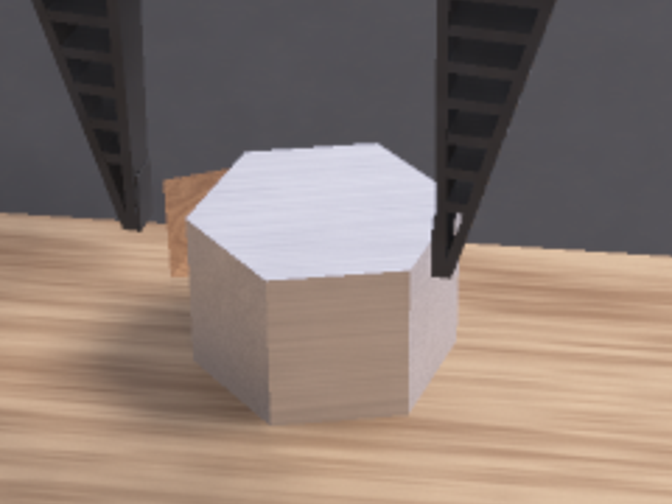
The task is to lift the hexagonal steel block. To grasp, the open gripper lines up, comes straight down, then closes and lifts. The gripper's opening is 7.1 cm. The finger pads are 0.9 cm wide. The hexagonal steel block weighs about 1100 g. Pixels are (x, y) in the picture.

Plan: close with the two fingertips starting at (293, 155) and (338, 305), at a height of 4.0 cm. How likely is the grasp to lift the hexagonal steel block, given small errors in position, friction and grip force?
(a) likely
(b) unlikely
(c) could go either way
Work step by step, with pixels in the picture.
Way in: clear.
The fingers overlap it by 0.4 cm from their tips.
Width at the pads: 6.0 cm
Once gripped, the pads press on it head-on.
Weight: about 1100 g
Center of mass: (324, 281), 0.3 cm horizontally from the middle of where it's gripped
The pads can hold that.
Answer: a
